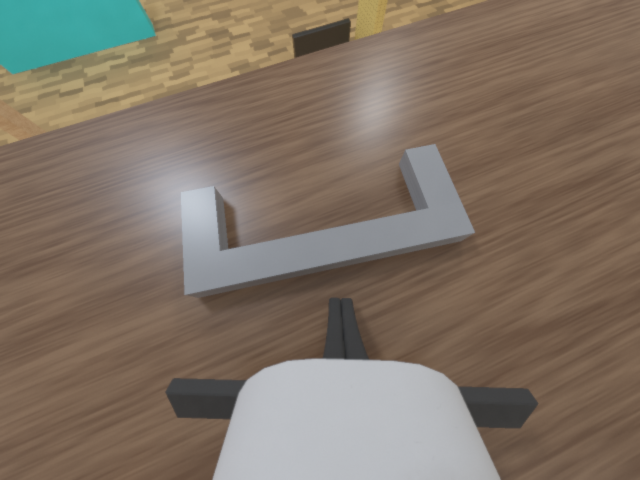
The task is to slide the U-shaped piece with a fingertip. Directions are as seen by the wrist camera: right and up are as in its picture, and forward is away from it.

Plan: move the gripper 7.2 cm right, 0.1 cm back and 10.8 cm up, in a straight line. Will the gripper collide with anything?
Yes.

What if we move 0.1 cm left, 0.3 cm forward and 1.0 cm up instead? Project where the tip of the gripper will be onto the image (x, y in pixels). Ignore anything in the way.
(337, 283)

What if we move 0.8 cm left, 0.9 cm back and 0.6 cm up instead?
(327, 294)
